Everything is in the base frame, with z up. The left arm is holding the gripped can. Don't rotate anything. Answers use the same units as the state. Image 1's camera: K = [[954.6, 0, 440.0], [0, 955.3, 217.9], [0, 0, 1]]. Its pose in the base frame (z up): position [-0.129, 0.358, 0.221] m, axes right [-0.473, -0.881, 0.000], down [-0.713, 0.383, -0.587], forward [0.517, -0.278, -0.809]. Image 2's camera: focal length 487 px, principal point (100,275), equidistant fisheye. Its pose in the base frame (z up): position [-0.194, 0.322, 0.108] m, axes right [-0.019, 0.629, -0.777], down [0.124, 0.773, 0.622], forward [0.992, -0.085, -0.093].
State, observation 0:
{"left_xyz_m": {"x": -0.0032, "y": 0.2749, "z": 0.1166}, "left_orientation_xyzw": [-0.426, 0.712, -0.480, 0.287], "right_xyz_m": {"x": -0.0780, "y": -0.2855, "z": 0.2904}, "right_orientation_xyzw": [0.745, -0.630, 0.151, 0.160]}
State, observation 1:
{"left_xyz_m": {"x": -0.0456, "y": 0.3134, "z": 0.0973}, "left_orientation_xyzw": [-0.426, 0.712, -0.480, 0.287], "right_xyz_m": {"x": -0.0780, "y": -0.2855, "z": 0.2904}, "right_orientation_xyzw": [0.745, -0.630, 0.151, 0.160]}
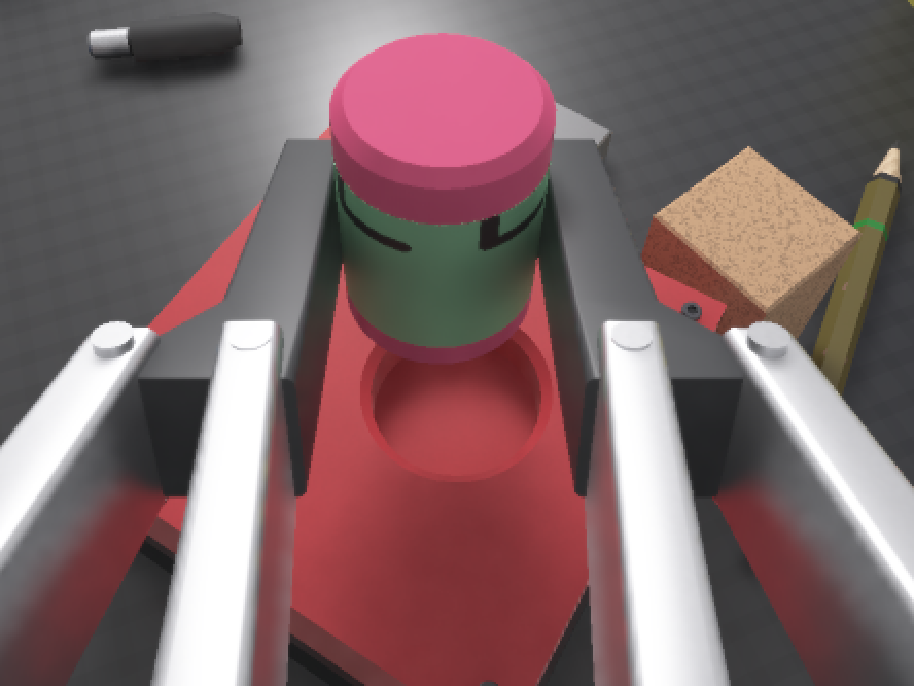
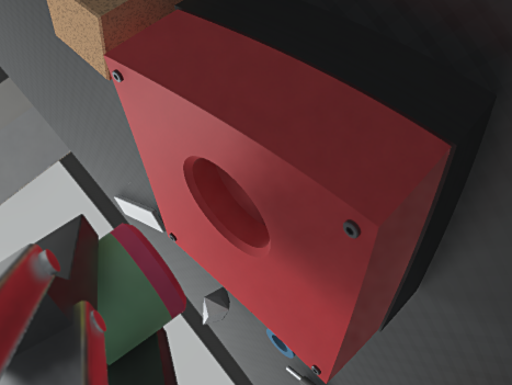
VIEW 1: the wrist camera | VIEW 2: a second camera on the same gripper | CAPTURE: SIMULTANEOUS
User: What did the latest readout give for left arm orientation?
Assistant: [-0.426, 0.712, -0.480, 0.287]

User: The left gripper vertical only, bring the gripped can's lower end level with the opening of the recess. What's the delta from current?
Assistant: {"x": 0.0000, "y": 0.0000, "z": -0.0246}

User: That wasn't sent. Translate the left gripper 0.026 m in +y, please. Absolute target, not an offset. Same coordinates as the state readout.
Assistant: {"x": -0.0456, "y": 0.3394, "z": 0.0973}
